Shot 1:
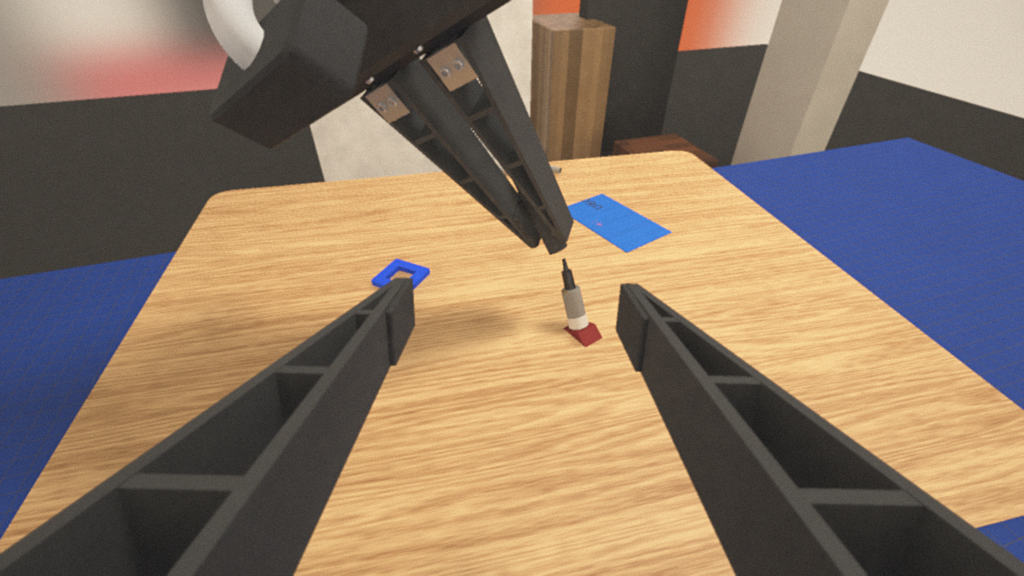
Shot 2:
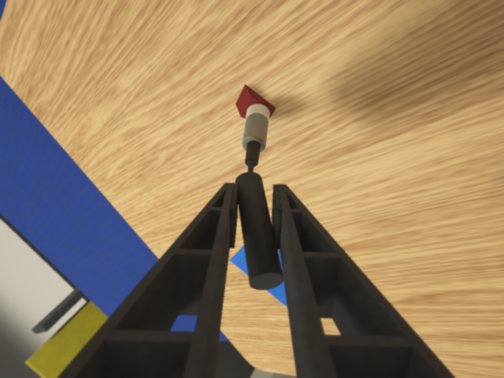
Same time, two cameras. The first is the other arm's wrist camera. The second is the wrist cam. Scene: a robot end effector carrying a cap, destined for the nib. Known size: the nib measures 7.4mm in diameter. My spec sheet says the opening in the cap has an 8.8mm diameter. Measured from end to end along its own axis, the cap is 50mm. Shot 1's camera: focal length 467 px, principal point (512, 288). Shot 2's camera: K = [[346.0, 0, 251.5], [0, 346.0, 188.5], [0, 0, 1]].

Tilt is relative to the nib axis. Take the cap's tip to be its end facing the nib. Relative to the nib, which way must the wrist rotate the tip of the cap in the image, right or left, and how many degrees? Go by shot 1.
Left, 13 degrees
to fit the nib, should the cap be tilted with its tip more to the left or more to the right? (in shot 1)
left
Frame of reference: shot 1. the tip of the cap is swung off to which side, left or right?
right
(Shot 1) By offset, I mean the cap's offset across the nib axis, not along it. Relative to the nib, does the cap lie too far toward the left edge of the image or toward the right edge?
It lies too far toward the left edge.
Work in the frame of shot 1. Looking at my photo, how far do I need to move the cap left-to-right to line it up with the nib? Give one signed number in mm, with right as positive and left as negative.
+2 mm
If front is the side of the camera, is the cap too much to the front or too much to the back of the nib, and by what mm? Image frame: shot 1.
Too much to the front, 3 mm.
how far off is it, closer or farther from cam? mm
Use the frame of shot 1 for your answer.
closer, 3 mm
